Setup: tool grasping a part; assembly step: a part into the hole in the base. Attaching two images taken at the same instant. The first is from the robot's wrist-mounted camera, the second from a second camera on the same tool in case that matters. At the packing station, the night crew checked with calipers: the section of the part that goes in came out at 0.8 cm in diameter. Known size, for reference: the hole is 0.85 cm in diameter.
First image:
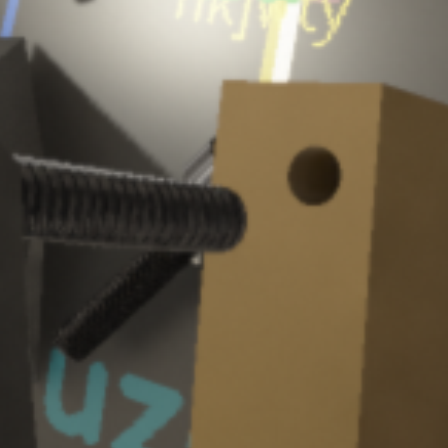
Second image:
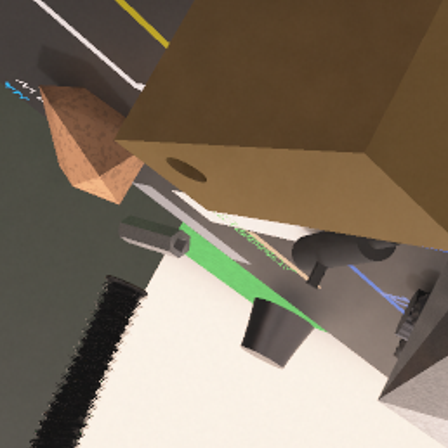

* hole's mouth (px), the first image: (314, 176)
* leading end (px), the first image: (222, 219)
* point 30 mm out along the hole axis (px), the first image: (171, 148)
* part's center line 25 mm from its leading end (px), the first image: (49, 201)
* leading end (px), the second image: (127, 283)
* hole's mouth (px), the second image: (186, 170)
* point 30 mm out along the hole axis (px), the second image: (105, 315)
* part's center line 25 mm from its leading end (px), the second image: (63, 424)
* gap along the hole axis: 24.2 mm
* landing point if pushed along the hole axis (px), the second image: (195, 161)
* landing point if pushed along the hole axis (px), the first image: (332, 230)
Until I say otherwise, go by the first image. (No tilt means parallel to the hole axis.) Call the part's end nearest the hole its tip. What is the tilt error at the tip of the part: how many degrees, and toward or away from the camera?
4° toward the camera
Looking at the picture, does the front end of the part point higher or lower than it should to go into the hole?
higher
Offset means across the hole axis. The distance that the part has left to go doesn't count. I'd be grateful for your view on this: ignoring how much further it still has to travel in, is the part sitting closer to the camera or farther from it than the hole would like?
closer
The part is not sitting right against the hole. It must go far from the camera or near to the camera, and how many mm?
Far from the camera, by 3.9 mm.
